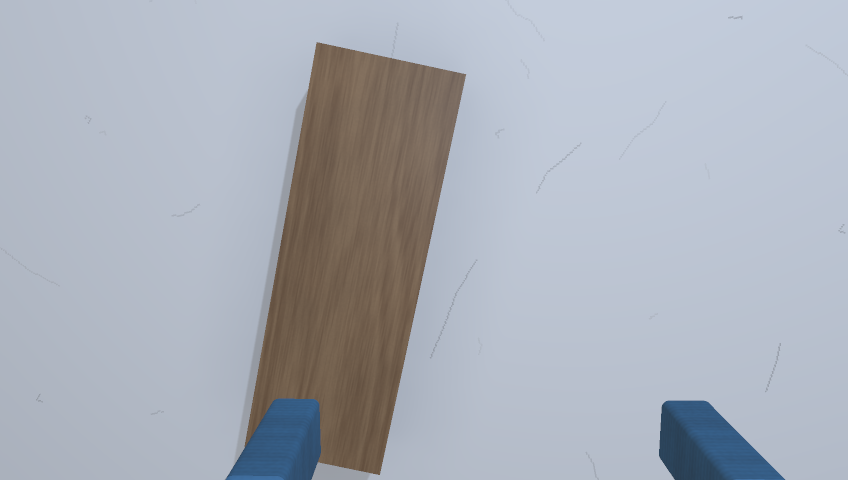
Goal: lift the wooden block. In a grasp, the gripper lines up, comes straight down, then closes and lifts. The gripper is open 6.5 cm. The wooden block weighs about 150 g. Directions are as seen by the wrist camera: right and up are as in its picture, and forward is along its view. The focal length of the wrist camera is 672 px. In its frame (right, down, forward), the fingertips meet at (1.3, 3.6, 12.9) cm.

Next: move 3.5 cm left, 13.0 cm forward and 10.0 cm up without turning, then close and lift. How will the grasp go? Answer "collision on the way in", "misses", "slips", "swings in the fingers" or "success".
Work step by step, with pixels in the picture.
Open fingertips: (282, 76) and (450, 75)
Their height above the table: 1.1 cm
Way in: a finger hits the wooden block at (452, 85).
Answer: collision on the way in
